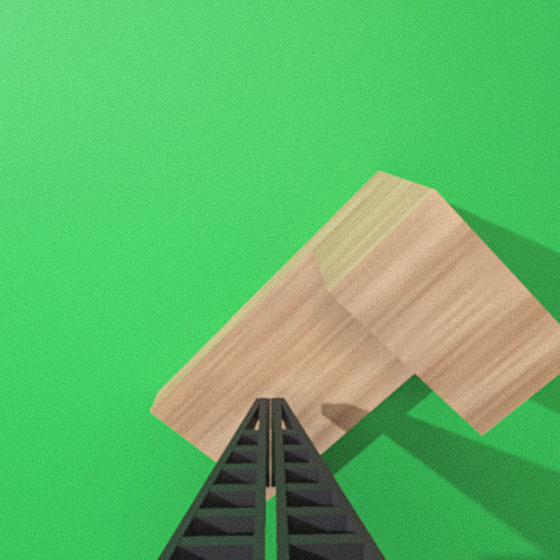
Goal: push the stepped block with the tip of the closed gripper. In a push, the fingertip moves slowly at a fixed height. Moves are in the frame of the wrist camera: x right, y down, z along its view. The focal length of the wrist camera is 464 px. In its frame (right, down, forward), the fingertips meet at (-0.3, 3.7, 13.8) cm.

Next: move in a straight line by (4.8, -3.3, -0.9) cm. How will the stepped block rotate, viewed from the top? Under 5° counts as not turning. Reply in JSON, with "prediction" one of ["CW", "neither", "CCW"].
{"prediction": "neither"}
